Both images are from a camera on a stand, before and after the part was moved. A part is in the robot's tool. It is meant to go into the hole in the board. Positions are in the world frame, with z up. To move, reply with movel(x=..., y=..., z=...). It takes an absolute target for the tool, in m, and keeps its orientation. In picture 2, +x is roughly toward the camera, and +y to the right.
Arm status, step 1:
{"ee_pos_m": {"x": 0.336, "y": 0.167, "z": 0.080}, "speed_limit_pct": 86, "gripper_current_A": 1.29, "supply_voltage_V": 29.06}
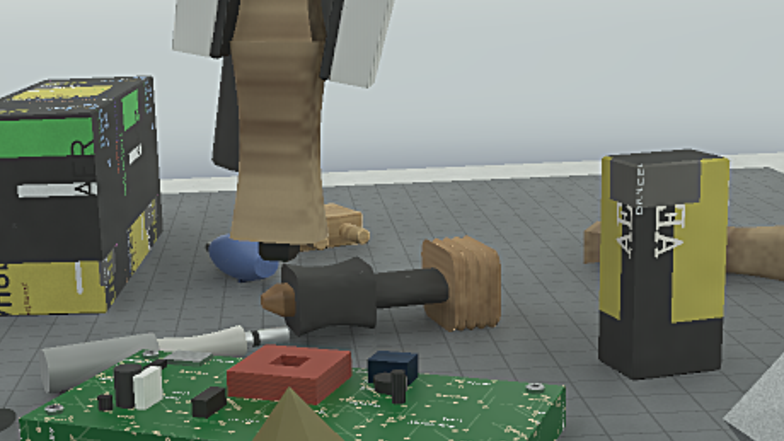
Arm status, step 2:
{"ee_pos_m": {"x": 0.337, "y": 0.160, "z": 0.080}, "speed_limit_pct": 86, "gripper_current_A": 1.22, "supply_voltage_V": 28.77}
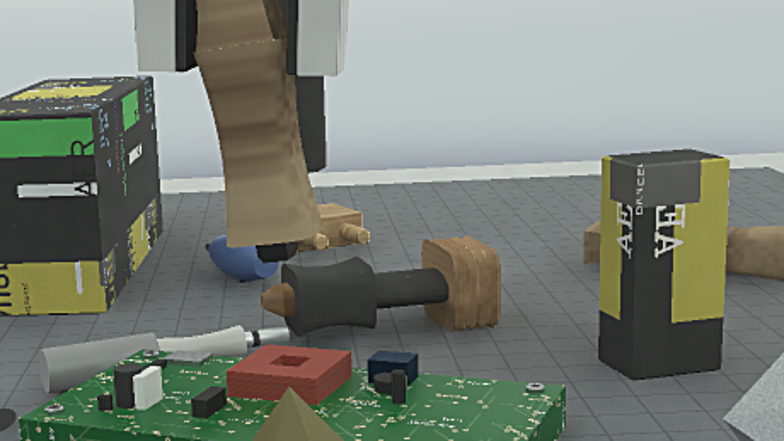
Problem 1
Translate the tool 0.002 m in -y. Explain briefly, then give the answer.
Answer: Now at {"x": 0.337, "y": 0.160, "z": 0.080}
Move by {"x": 0.000, "y": -0.002, "z": 0.000}
x: 0.337 + 0.000 = 0.337
y: 0.160 - 0.002 = 0.158
z: 0.080 + 0.000 = 0.080
So: movel(x=0.337, y=0.158, z=0.080)
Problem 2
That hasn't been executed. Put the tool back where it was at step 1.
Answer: movel(x=0.336, y=0.167, z=0.080)
